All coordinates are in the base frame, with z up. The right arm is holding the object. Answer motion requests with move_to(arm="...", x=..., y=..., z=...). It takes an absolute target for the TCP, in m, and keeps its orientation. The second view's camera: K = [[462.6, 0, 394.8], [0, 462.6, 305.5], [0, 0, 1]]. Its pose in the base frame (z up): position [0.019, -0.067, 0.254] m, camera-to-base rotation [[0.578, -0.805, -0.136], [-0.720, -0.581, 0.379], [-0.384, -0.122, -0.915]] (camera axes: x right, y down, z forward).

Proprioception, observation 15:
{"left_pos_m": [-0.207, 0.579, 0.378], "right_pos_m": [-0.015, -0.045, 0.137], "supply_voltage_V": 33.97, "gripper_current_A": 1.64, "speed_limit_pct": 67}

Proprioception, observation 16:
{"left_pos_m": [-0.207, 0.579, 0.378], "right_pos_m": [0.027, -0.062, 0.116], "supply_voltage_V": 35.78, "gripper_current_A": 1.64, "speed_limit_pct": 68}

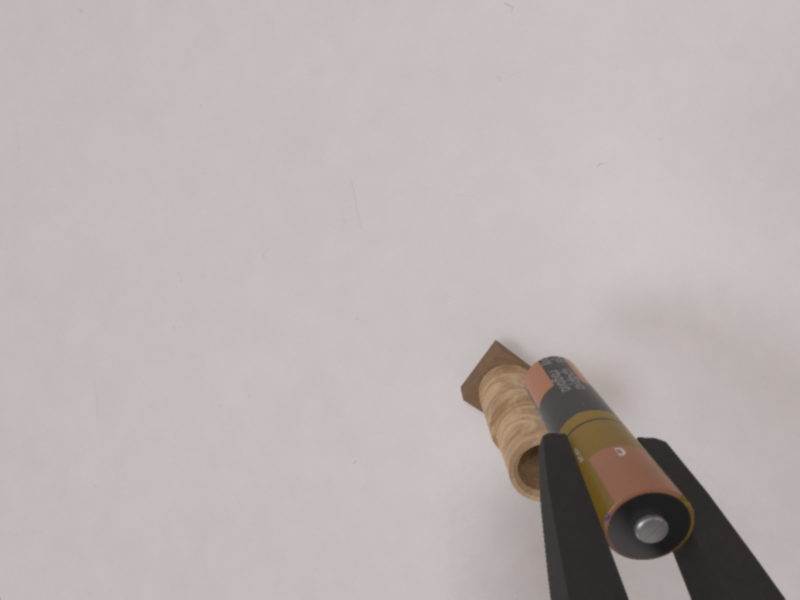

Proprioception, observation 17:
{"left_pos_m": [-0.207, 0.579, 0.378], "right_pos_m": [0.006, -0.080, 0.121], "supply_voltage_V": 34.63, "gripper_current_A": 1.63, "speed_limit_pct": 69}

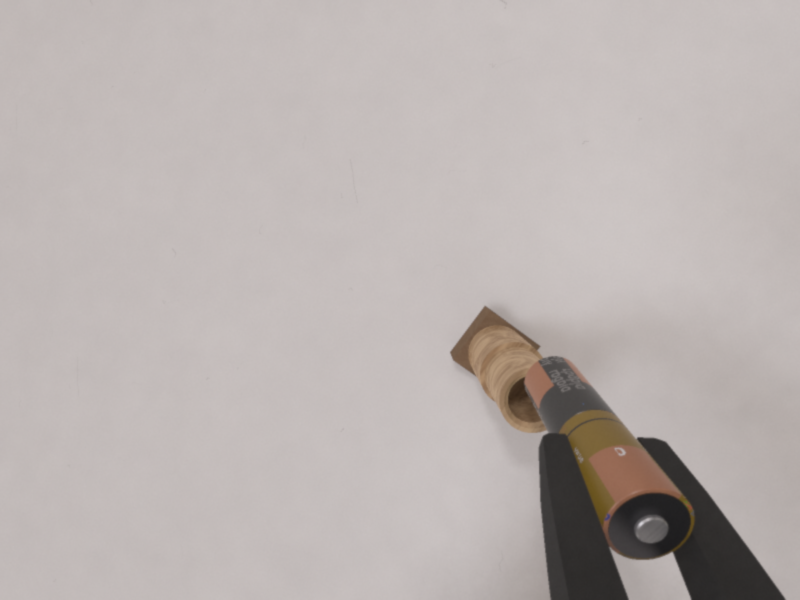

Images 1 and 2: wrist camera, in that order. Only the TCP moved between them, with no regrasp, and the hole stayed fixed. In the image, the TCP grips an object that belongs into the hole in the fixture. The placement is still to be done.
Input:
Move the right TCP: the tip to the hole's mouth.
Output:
move_to(arm="right", x=-0.005, y=-0.079, z=0.105)
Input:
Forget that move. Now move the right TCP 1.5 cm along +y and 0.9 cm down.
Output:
move_to(arm="right", x=0.006, y=-0.065, z=0.112)
